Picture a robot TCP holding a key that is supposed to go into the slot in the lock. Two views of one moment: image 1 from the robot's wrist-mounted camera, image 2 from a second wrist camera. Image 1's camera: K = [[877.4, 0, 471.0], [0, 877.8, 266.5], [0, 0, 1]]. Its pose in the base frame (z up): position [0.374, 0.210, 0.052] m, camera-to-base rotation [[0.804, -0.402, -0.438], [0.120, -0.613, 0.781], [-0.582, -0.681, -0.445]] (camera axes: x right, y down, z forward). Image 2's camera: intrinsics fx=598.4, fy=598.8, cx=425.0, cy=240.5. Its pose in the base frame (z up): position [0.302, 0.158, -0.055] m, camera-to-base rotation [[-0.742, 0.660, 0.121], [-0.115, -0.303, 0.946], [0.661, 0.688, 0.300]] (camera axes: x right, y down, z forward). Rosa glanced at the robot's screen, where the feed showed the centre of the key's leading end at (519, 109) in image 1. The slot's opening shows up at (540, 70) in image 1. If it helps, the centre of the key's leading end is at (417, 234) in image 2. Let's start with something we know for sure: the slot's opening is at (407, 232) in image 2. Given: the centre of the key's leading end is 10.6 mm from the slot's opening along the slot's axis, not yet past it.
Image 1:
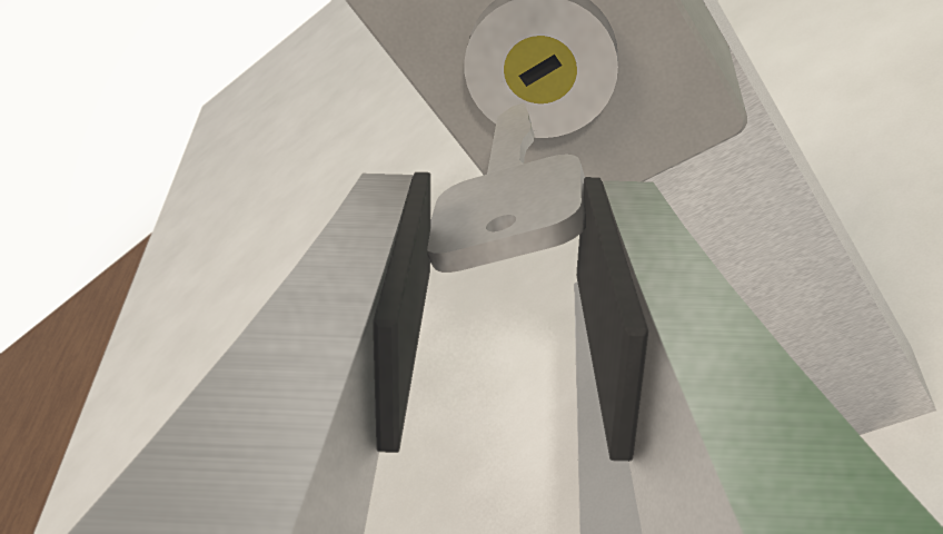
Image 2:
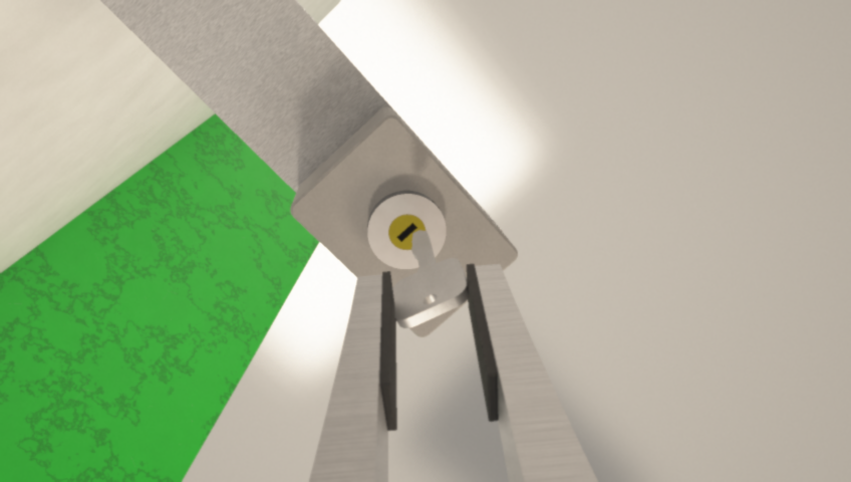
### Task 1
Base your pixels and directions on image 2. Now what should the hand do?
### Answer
Tilt the key's rear end 2.9 degrees right and 6.8 degrees toward the camera, pivoting on its tip. Twist it 15.9 degrees counterclockwise, as seen from its rear end. Shift the key 3.1 mm left and 1.7 mm away from the camera. Then guide it straight in.

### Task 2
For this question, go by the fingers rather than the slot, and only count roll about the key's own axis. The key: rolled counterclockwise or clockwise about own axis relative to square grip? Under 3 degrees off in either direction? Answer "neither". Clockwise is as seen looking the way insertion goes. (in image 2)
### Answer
counterclockwise
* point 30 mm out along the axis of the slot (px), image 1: (528, 158)
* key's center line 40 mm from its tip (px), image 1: (506, 220)
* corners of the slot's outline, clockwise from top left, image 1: (518, 75), (554, 53), (562, 65), (526, 86)
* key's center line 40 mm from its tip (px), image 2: (430, 296)
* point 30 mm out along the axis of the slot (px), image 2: (415, 261)
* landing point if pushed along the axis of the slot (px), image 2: (414, 225)
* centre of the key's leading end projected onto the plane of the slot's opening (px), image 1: (524, 81)

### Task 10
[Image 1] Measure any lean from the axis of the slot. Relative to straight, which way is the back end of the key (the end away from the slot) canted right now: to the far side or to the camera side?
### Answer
Camera side

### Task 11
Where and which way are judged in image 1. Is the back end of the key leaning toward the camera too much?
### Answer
Yes
